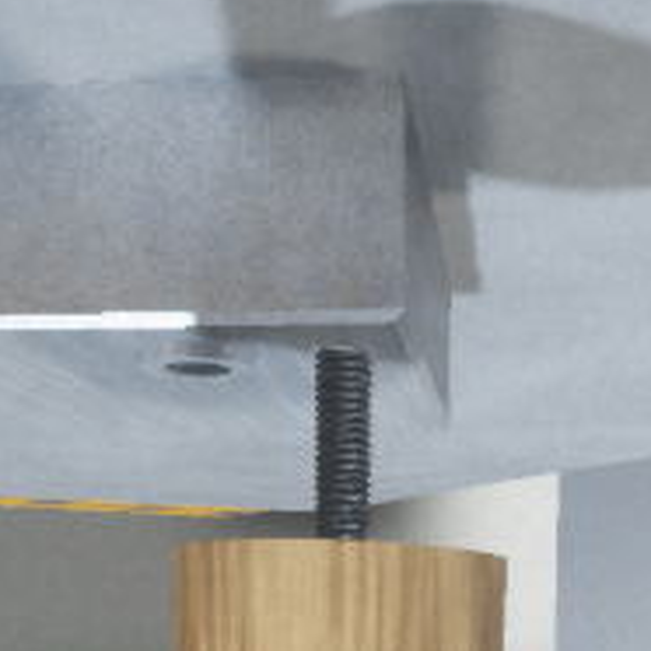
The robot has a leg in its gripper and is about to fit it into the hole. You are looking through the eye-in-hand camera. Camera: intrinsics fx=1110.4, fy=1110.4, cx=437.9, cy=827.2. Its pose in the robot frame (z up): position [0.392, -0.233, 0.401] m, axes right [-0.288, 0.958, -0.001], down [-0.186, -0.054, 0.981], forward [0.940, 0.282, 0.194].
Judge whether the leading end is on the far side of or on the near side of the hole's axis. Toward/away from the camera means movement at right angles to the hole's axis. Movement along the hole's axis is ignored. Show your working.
Leading end at (344, 351), hole at (198, 369)
Gap along the axis ≈ 1.7 mm
Pushed straight in, it lands at (344, 333)
Its miss has a component of 40.0 px to the near side
Scale that way ≈ 2.1 px/mm
Offset = 40.0 / 2.1 = 19.0 mm
=> Near side
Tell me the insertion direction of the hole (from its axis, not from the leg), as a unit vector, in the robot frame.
[0.00, 0.00, -1.00]
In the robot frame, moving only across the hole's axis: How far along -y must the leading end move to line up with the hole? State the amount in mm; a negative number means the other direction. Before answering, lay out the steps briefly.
Move right ≈ -15.4 mm, along [-0.15, 0.99, 0.00]
Move to the far side ≈ 19.0 mm, along [0.99, 0.15, 0.00]
y: -15.4 × 0.99 + 19.0 × 0.15 = -12.4 mm
=> 12.4
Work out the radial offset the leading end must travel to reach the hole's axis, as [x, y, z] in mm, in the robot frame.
[21.1, -12.4, 0.0]
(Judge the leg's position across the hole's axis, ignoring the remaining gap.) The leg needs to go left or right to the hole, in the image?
Left
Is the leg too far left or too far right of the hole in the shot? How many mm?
Right, 15.4 mm
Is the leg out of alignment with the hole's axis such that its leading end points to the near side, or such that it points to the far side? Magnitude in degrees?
2° to the far side
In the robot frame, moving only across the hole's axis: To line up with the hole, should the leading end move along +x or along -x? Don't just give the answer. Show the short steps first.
Move right ≈ -15.4 mm, along [-0.15, 0.99, 0.00]
Move to the far side ≈ 19.0 mm, along [0.99, 0.15, 0.00]
x: -15.4 × -0.15 + 19.0 × 0.99 = 21.1 mm
=> +x
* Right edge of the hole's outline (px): (231, 370)
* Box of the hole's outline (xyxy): [164, 362, 231, 375]
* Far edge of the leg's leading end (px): (342, 359)
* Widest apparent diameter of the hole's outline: 67 px
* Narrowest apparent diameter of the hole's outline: 14 px
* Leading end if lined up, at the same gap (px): (198, 384)
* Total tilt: 3°
